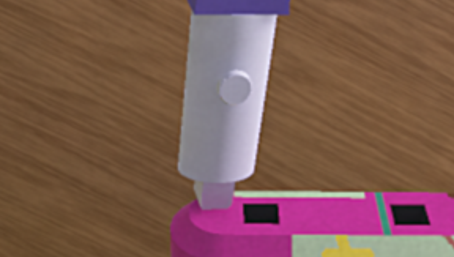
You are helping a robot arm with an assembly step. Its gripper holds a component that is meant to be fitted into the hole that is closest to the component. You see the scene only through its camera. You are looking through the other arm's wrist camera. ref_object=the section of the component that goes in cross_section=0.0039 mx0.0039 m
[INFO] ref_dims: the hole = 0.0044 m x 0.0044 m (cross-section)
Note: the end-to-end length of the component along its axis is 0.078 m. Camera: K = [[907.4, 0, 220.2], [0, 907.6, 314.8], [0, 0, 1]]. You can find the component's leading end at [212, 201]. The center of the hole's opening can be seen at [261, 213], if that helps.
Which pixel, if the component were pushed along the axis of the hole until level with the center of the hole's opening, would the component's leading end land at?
[212, 203]

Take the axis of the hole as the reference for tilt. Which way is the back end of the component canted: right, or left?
It's canted right.

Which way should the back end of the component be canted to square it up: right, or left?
It should be canted left.

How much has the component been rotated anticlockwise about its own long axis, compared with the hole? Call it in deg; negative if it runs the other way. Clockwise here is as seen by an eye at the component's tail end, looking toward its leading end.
+13

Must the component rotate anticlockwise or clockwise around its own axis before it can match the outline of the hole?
clockwise

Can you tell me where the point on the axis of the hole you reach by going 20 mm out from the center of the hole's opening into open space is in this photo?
[268, 59]

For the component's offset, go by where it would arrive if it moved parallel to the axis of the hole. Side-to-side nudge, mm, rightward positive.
6.0 mm

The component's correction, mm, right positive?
6.0 mm

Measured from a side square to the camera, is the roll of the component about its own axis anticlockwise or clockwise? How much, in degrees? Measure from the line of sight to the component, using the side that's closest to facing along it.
anticlockwise, 17 degrees

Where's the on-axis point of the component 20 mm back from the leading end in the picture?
[230, 48]

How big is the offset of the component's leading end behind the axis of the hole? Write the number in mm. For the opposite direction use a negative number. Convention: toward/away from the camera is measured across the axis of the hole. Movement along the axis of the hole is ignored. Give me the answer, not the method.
+1.8

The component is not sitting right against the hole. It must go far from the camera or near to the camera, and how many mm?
Near to the camera, by 1.8 mm.
